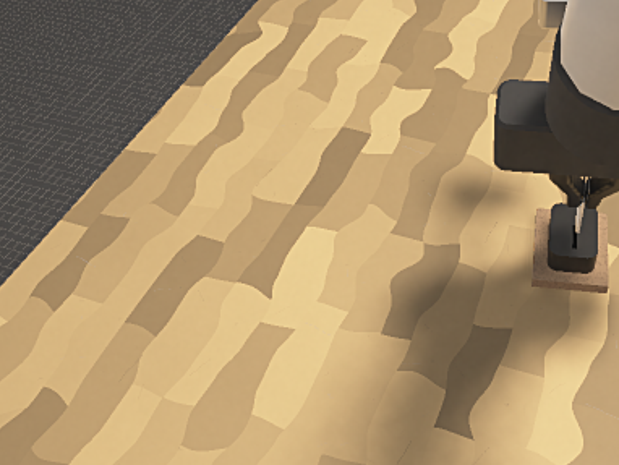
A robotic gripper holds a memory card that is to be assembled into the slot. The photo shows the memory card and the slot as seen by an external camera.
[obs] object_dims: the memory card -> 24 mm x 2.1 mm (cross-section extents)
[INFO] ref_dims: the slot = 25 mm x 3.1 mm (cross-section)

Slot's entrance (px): (574,236)
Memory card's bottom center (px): (577,221)
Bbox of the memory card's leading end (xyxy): [576, 209, 579, 233]
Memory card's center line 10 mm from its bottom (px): (579,212)
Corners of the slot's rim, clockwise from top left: (572,225), (576,225), (576,249), (572,248)
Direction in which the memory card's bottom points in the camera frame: [0.05, 0.66, 0.75]
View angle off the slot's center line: 43°
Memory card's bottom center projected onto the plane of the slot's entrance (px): (574,236)
